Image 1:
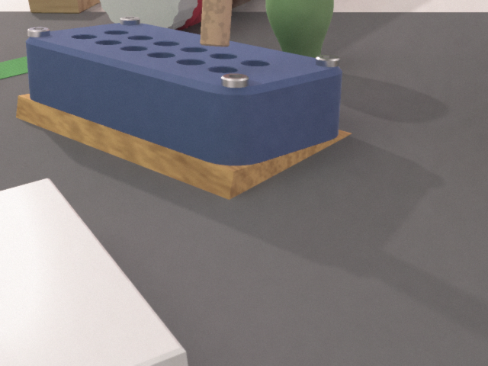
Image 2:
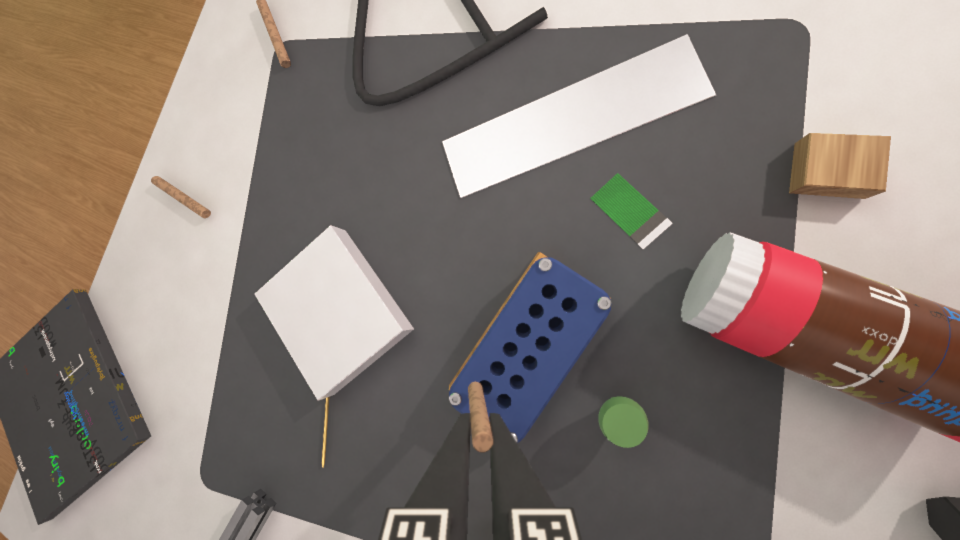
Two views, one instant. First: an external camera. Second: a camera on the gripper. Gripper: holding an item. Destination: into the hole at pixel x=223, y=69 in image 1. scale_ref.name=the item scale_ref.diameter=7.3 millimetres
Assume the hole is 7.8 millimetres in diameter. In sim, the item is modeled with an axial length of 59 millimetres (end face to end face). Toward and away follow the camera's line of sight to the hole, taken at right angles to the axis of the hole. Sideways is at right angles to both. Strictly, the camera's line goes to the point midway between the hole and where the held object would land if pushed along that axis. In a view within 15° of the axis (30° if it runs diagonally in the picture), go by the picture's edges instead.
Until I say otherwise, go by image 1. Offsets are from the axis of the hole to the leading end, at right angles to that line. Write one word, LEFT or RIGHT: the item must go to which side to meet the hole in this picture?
RIGHT
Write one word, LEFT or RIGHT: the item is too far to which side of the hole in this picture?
LEFT
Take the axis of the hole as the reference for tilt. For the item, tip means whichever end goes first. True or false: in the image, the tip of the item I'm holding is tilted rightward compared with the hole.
False
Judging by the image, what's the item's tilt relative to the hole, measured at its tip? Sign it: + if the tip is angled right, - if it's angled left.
-3°
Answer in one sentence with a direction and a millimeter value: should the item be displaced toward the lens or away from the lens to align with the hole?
It should be displaced 3.7 mm away from the lens.
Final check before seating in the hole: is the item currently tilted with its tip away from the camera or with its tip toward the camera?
It is tilted with its tip 10° toward the camera.
